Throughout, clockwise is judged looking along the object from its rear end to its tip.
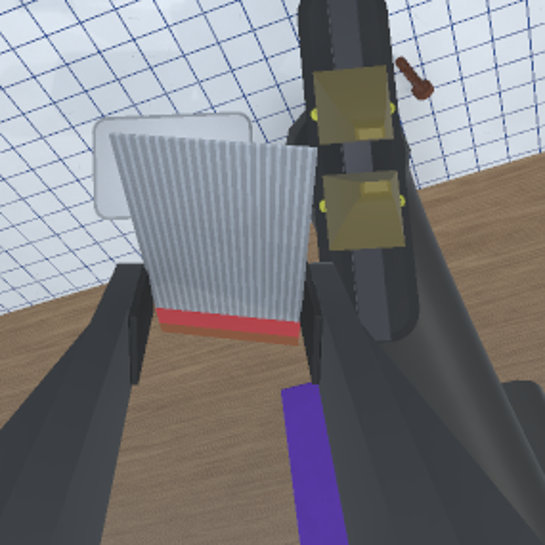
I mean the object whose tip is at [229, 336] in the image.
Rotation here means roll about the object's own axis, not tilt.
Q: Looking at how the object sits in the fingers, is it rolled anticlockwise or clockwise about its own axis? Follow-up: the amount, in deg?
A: Clockwise, 7 deg
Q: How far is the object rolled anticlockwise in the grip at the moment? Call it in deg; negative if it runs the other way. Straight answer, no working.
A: -7
